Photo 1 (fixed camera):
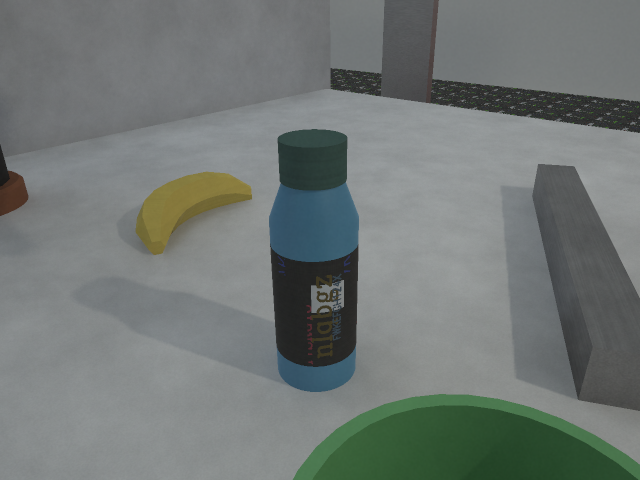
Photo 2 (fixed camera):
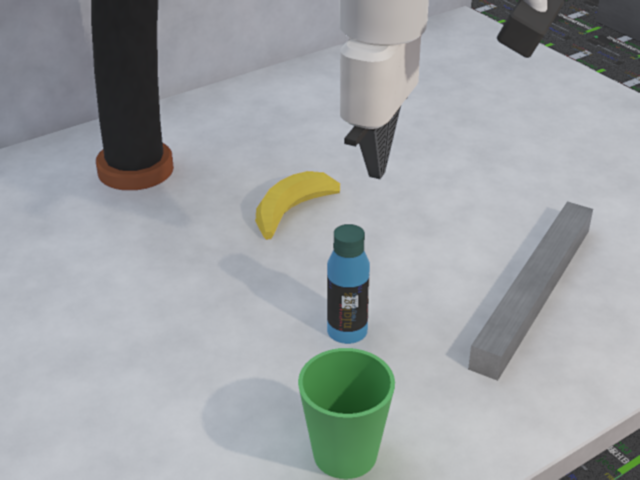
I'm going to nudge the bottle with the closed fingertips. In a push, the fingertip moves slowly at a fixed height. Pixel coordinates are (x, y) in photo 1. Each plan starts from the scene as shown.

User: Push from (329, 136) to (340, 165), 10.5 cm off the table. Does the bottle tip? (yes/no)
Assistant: yes

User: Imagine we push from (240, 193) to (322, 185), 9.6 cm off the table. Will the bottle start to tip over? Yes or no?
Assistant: Yes
